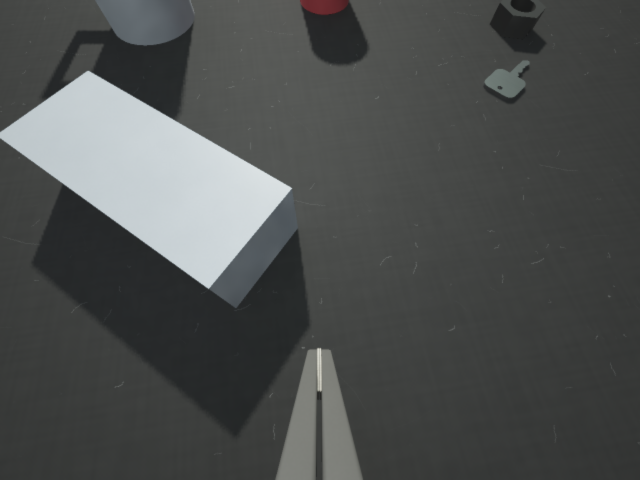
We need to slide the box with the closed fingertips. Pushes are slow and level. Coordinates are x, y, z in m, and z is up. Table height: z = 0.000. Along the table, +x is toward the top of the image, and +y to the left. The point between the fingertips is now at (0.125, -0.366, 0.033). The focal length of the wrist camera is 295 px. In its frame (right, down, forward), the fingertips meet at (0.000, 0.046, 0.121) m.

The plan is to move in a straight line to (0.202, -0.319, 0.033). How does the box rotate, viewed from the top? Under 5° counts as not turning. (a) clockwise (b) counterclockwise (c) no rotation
b

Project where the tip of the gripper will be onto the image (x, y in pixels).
(228, 193)

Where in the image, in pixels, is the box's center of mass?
(159, 185)
